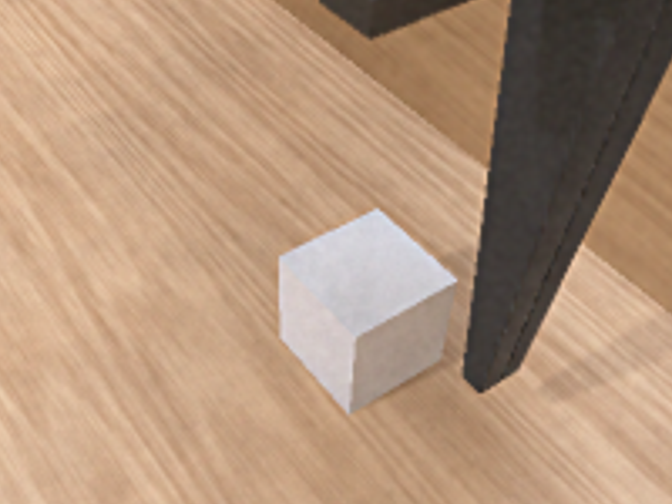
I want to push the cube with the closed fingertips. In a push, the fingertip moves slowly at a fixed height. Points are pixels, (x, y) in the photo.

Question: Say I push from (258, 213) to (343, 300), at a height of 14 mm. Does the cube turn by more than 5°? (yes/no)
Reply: no
